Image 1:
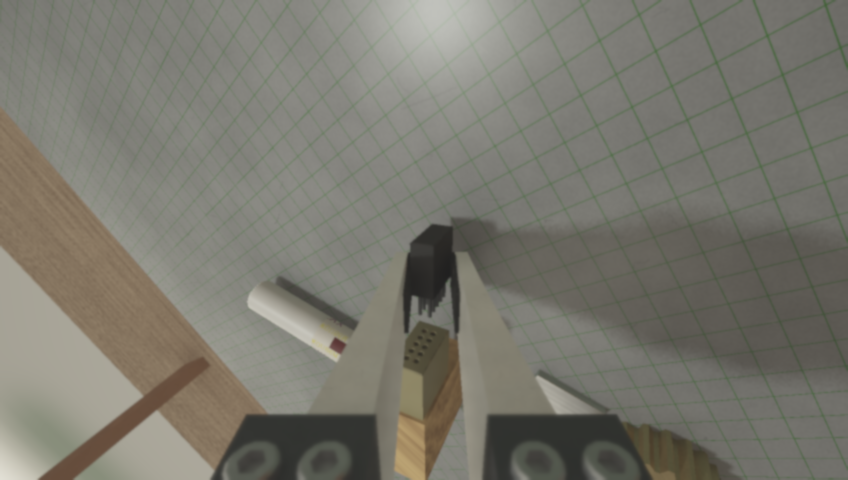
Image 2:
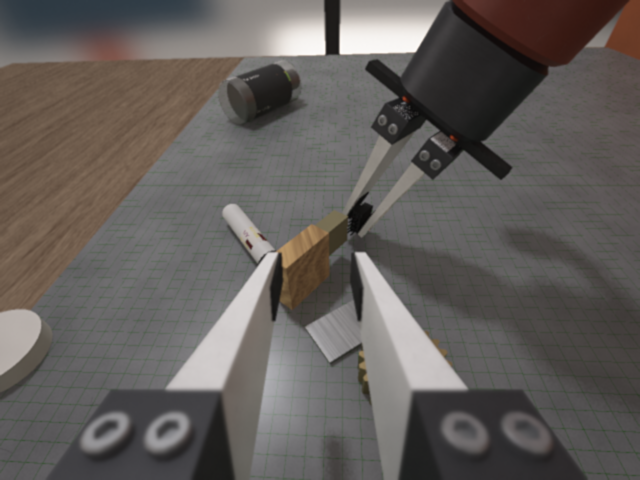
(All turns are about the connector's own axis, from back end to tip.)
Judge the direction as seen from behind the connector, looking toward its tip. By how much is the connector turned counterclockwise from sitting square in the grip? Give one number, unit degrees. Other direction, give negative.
-22
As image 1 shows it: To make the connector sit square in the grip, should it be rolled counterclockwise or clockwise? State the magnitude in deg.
22 degrees counterclockwise
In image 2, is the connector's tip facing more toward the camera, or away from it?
toward
